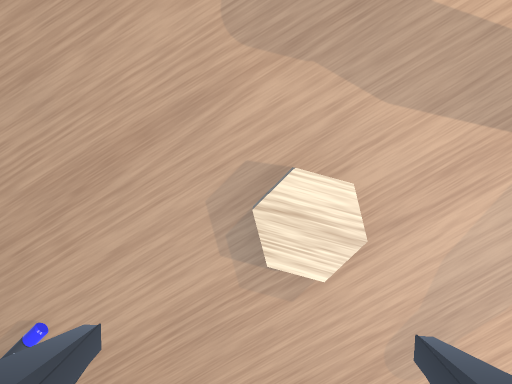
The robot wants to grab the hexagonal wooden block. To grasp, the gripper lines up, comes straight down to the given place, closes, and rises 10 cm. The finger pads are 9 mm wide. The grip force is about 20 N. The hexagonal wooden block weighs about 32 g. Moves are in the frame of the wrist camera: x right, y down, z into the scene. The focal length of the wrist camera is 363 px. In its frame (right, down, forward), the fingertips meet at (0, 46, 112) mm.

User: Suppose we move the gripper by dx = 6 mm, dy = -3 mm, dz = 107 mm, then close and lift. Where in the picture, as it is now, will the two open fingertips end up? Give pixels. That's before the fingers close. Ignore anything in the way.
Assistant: (186, 261) and (347, 266)

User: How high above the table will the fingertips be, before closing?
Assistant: 6 mm

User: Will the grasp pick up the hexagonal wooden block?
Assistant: No.
